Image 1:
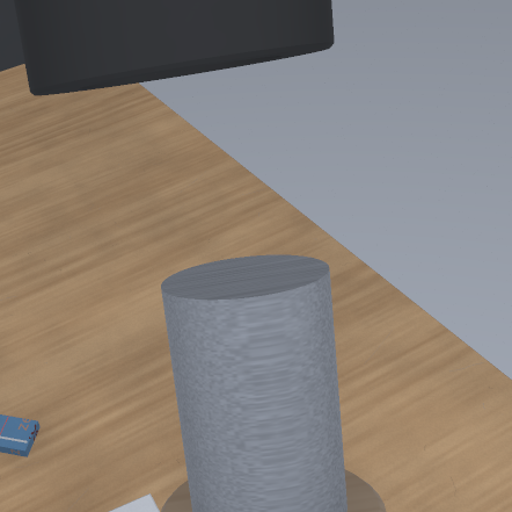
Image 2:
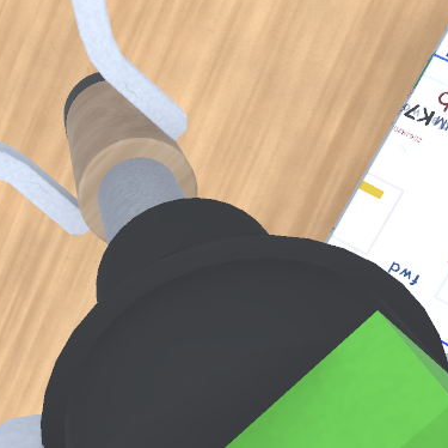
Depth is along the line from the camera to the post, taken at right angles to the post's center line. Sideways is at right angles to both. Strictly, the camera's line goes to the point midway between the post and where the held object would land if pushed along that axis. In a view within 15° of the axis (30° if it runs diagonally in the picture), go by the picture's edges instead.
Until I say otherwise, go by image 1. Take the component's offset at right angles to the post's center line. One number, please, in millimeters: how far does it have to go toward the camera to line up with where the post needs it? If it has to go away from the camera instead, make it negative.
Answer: -3.5 mm
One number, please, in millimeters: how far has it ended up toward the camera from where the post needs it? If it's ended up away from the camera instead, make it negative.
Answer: +3.5 mm
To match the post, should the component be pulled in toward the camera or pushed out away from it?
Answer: Pushed out
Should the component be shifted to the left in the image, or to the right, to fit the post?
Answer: It should be shifted to the right.
